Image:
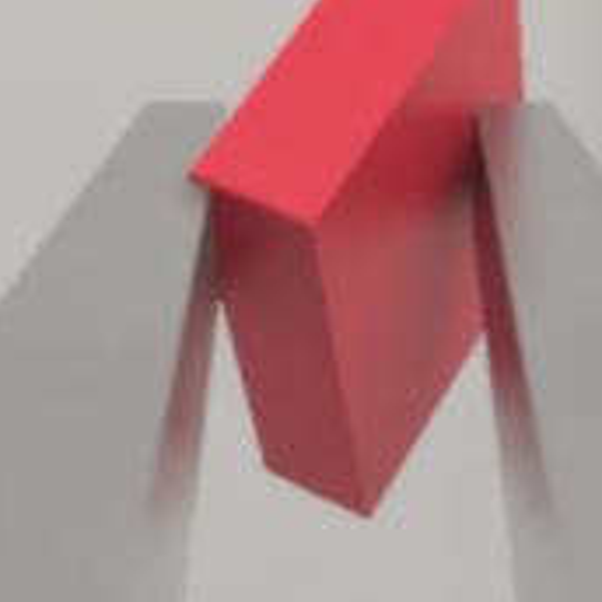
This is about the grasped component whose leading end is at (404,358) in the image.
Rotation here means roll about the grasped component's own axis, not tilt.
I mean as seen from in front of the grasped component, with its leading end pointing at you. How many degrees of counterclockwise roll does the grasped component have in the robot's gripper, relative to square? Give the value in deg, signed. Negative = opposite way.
+30.4
